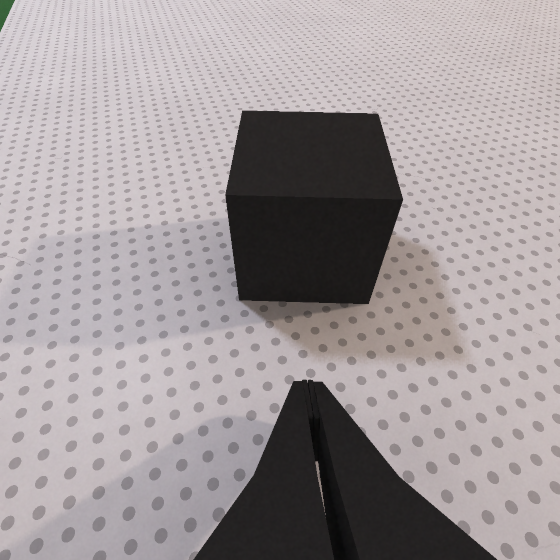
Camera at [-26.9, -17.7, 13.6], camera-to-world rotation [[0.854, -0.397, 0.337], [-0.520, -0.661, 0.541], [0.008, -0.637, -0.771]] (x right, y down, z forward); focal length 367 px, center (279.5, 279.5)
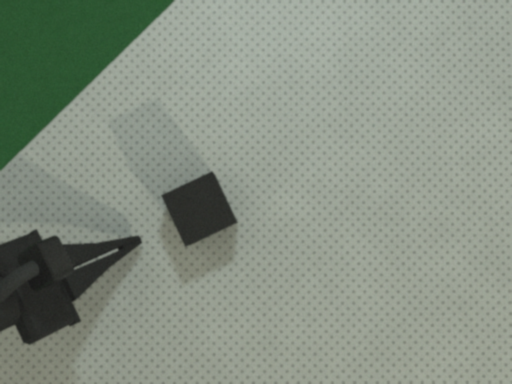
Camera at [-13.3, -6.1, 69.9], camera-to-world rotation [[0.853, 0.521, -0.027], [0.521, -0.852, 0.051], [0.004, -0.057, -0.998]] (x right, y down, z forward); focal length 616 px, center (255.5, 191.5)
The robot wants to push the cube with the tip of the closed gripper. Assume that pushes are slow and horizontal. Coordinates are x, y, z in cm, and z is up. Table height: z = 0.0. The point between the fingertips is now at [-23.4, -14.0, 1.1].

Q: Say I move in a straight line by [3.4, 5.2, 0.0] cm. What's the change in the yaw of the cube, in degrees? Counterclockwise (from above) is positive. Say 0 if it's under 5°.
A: 0
